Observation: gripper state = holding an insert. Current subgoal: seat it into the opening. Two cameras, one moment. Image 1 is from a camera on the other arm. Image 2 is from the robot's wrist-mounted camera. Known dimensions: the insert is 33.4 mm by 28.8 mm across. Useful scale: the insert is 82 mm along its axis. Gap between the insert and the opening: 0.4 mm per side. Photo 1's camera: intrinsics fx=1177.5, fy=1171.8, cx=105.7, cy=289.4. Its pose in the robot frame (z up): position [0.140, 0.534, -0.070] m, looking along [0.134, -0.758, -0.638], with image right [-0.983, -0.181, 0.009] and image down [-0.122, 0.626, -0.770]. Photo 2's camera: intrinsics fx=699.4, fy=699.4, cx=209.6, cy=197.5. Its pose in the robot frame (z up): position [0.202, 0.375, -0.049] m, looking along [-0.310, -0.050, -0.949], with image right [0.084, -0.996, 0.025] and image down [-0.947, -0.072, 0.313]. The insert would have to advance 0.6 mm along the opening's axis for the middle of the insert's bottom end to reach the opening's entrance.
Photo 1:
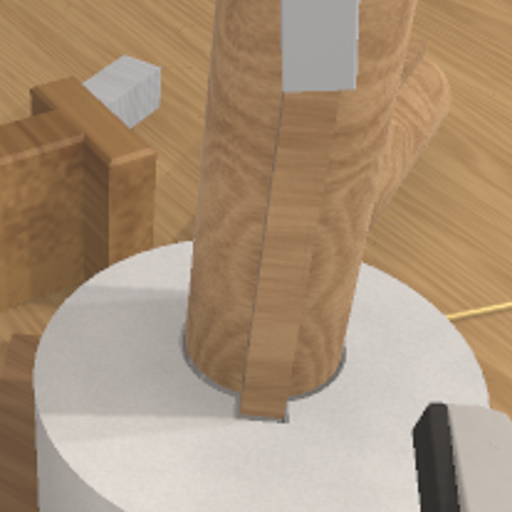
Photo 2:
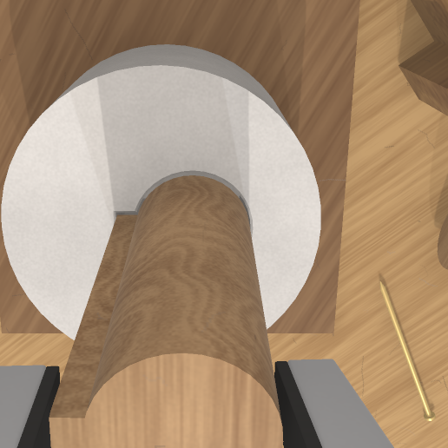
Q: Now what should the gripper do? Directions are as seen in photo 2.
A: It's lined up and straight, so slide it straight in.
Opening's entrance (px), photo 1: x=262, y=344
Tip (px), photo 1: x=262, y=341
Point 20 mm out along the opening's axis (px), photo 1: x=273, y=259
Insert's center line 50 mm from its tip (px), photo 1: x=297, y=110
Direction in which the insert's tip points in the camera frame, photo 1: [-0.02, 0.76, 0.65]
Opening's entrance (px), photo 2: x=192, y=228
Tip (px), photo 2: x=192, y=229
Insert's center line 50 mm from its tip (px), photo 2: x=188, y=329
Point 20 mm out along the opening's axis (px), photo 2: x=192, y=259
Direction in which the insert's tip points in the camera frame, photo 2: [-0.01, -0.33, 0.94]
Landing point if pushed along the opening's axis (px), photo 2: x=192, y=228
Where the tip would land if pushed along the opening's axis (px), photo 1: x=262, y=344
